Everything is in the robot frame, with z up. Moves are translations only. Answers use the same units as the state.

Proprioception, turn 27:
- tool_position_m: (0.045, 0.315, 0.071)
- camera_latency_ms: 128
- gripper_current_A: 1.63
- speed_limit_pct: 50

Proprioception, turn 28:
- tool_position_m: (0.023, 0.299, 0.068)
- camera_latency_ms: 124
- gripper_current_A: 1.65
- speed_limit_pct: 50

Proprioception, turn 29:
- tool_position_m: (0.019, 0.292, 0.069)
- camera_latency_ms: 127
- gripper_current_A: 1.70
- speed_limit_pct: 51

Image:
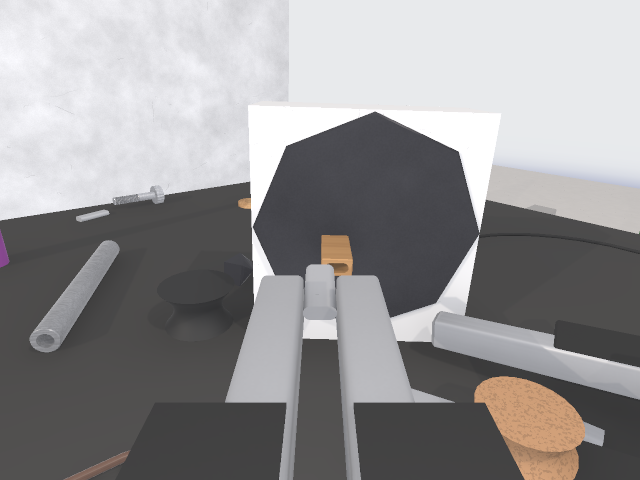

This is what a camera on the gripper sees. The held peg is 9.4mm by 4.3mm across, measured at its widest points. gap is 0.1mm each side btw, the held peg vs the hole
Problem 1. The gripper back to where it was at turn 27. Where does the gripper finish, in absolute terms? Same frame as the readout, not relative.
(0.045, 0.315, 0.071)
